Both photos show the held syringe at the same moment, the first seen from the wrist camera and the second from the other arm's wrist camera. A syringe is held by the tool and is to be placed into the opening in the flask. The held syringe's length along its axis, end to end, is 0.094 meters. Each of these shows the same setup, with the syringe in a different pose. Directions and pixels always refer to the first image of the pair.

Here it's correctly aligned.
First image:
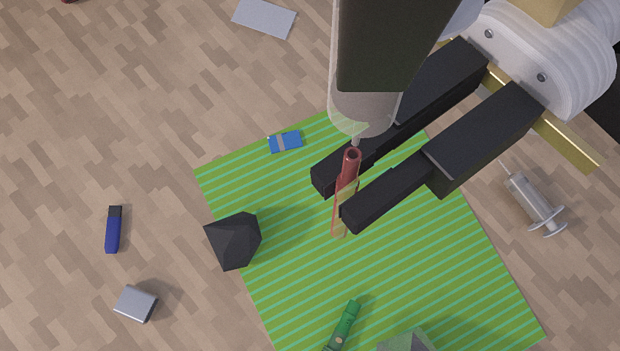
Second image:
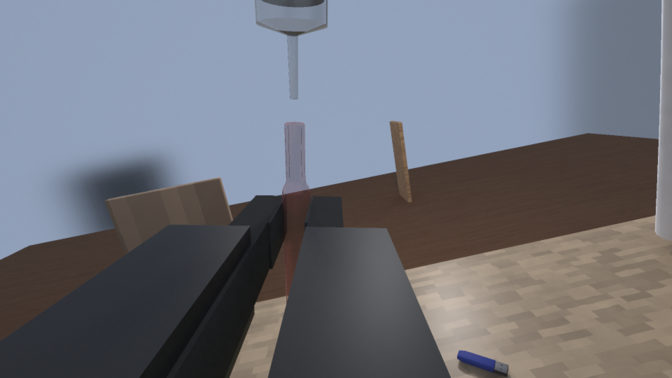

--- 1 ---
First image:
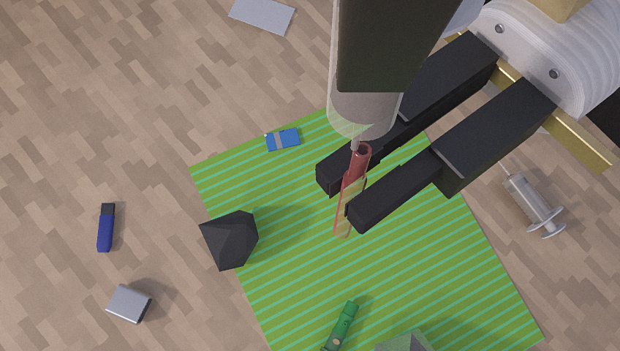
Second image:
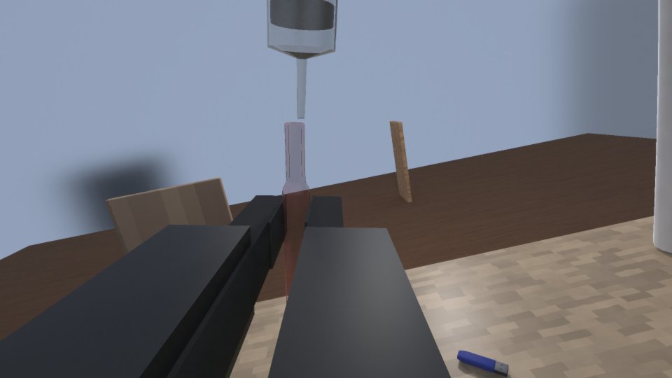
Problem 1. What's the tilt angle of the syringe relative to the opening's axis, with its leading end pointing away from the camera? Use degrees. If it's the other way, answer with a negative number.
-1.5
